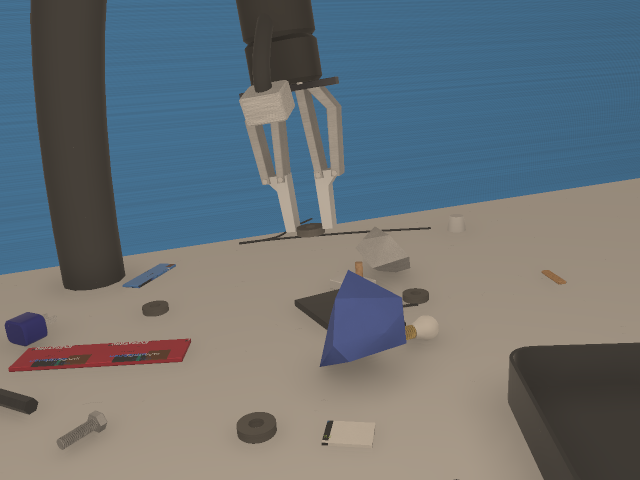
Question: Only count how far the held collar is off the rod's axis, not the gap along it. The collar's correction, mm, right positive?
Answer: 42.3 mm

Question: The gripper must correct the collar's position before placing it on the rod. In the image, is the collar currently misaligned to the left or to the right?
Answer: To the left

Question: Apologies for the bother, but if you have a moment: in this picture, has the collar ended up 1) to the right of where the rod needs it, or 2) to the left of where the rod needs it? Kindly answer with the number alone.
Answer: 2

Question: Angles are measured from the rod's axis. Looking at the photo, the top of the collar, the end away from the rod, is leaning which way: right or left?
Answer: left

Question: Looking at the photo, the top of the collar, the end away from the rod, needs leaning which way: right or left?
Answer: right

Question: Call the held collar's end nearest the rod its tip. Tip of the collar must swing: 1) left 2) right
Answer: 1

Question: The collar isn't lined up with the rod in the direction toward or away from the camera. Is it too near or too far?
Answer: Too far
